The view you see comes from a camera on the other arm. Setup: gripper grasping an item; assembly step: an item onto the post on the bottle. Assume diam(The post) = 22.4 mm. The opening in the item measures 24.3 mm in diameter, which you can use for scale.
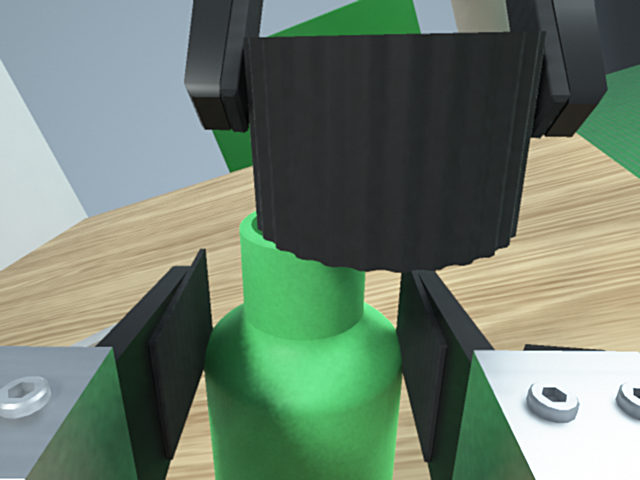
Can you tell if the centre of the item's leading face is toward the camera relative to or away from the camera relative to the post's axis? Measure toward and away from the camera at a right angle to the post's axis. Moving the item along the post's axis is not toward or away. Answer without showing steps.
toward
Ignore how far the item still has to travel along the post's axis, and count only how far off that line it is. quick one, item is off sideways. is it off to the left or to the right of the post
to the right
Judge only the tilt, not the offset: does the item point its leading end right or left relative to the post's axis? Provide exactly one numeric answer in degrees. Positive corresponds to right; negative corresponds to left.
2
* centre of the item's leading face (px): (382,216)
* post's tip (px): (304,222)
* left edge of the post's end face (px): (243,220)
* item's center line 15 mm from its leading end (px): (387,86)
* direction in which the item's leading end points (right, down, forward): [0.02, 0.92, 0.39]
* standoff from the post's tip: 10.1 mm
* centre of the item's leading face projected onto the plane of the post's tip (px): (377,289)
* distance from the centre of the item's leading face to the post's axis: 25.9 mm
